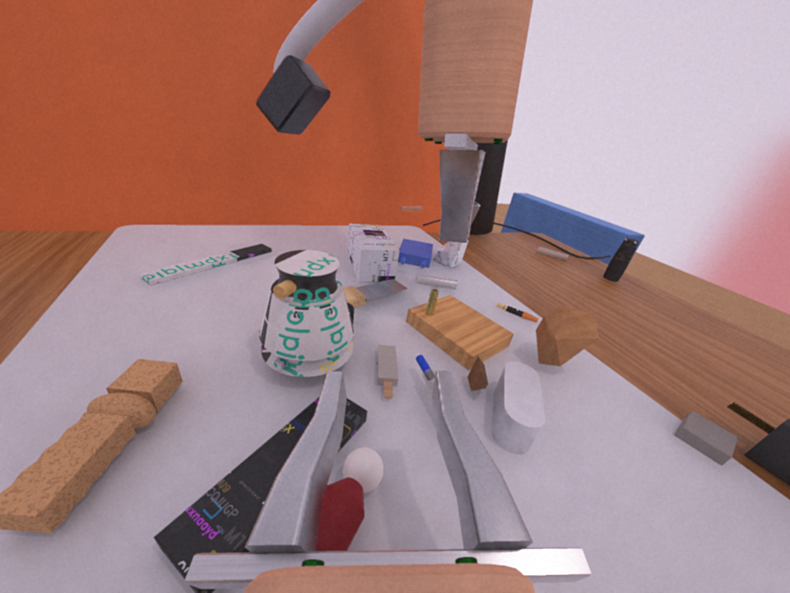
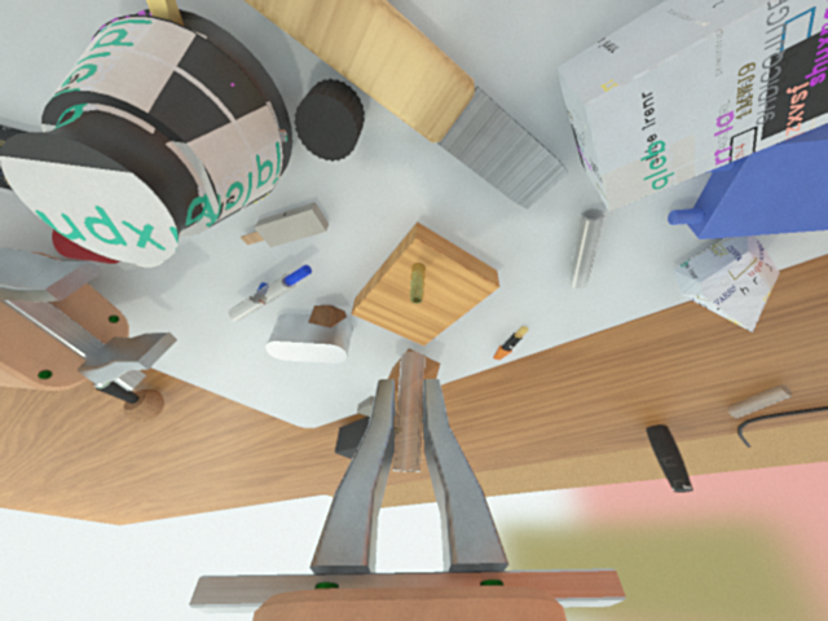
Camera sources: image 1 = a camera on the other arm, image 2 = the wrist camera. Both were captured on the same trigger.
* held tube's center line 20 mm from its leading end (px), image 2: [410, 405]
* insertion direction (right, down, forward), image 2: [0.05, -0.76, 0.65]
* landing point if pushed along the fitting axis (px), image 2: [416, 304]

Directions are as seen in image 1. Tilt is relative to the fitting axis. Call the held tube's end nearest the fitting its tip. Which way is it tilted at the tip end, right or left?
left

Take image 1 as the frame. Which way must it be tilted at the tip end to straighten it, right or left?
right

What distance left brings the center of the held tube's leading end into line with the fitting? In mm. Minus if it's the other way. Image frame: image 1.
+3.1

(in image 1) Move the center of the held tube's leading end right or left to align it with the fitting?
left
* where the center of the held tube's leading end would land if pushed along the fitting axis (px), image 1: [439, 291]
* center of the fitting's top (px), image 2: [416, 300]
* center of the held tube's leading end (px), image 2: [413, 355]
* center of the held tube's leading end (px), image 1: [446, 258]
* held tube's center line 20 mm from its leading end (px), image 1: [458, 233]
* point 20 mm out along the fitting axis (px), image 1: [440, 267]
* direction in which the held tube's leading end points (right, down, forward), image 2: [0.05, -0.87, 0.49]
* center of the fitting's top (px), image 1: [435, 290]

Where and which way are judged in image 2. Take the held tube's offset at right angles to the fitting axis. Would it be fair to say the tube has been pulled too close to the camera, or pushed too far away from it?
pushed

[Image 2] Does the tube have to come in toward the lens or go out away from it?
in
